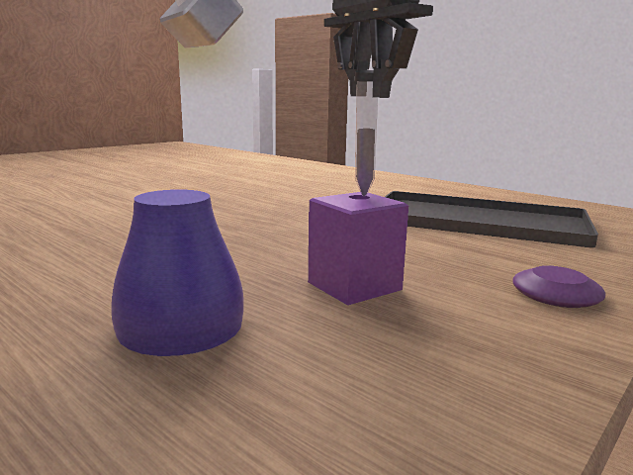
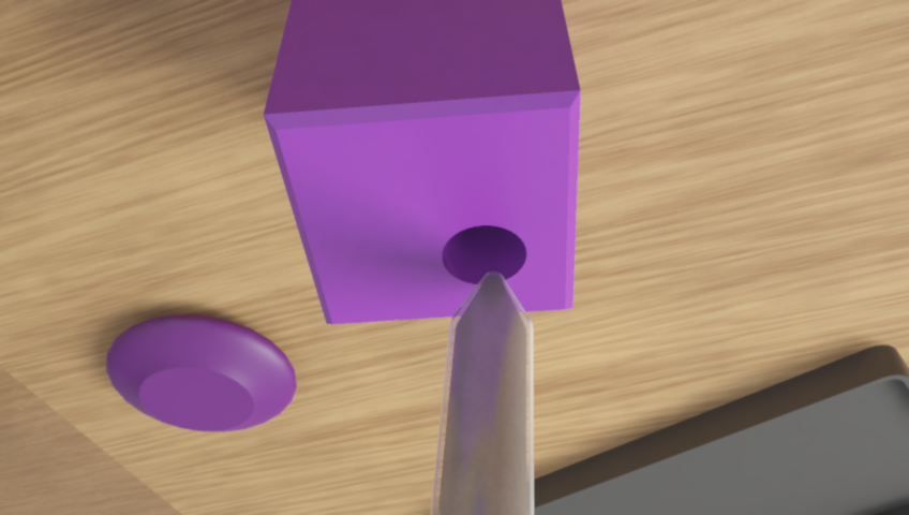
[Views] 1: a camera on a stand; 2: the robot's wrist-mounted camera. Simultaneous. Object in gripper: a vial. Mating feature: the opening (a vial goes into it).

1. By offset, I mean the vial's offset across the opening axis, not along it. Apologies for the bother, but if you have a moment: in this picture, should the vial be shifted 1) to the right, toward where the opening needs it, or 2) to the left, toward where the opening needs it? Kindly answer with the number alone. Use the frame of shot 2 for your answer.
2
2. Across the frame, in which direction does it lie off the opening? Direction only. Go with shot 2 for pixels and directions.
right
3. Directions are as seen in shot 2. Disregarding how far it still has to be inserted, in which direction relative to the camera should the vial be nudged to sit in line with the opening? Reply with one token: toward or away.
toward
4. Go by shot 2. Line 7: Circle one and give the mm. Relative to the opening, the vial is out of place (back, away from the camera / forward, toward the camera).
Back, away from the camera, 6.3 mm
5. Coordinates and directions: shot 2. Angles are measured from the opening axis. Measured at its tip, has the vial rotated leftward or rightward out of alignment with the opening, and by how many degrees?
Rightward, 5°
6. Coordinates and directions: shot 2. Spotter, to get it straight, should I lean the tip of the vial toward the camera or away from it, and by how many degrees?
Toward the camera, 5°
